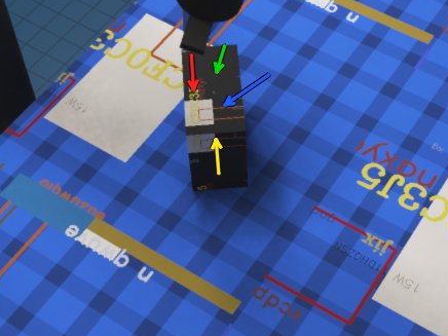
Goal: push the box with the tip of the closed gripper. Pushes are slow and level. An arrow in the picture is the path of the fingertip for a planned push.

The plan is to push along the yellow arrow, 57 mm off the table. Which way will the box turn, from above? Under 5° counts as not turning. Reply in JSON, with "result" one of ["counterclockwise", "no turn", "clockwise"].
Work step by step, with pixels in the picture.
The push goes from (218, 173) to (216, 139).
In the picture, it goes mostly up.
The center of mass is at (214, 118). Projected to the push's height, it's at (214, 110).
The push's line passes through the center of mass.
Pushing up, through the center of mass, slides it with almost no turn.
Answer: {"result": "no turn"}
